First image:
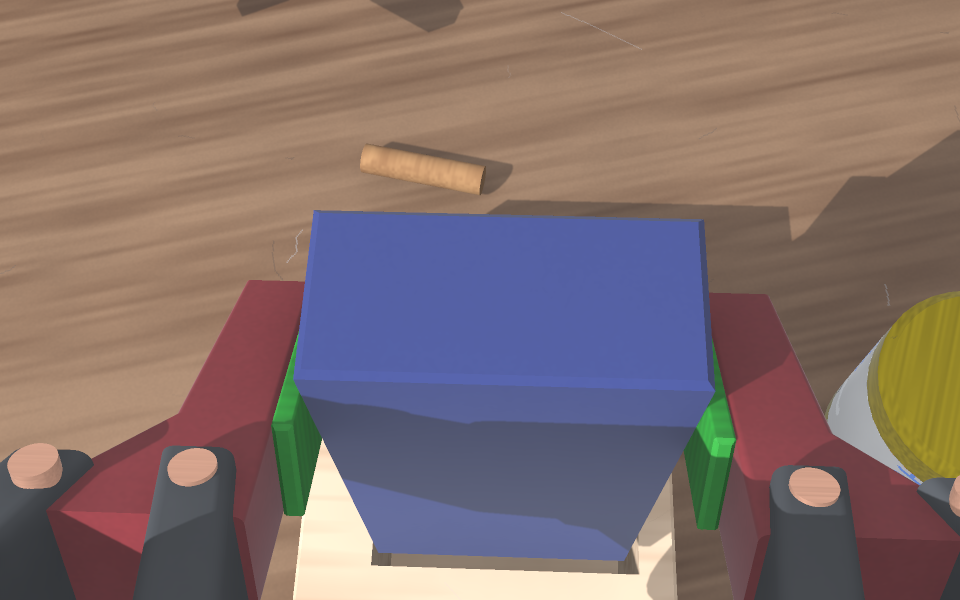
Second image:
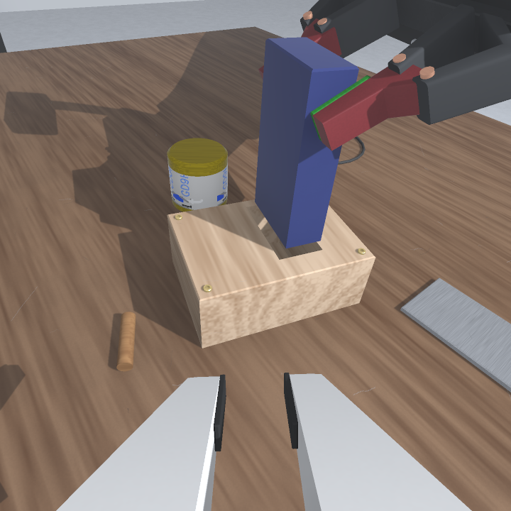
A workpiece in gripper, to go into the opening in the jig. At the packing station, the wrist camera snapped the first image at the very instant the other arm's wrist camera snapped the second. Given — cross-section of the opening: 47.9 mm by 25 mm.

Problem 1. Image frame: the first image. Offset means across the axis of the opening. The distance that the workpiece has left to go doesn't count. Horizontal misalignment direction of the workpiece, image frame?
left
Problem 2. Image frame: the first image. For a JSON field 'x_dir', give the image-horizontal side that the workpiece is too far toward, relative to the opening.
left
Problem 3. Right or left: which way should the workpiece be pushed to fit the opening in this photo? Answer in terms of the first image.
It should be pushed to the right.
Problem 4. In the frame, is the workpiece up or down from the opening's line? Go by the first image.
It's down from the line in the frame.
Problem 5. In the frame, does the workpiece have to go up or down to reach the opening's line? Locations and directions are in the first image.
It has to go up in the frame.
